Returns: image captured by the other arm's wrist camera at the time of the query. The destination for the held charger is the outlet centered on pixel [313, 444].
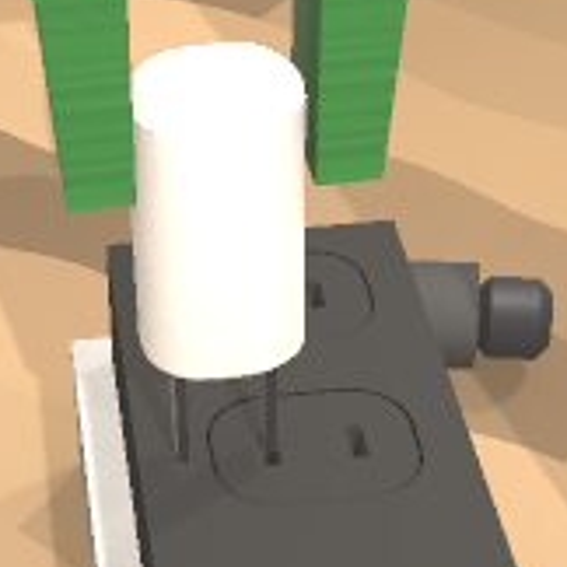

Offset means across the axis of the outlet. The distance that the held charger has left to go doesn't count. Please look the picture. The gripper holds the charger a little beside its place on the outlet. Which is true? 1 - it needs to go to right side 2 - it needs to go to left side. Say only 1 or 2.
1
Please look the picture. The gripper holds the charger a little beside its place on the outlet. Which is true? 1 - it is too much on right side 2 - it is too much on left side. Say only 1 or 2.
2
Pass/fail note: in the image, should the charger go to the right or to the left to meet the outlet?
To the right
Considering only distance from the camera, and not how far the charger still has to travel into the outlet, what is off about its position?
It is too close to the camera
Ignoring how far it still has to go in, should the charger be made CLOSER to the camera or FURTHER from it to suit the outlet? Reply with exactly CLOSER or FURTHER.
FURTHER
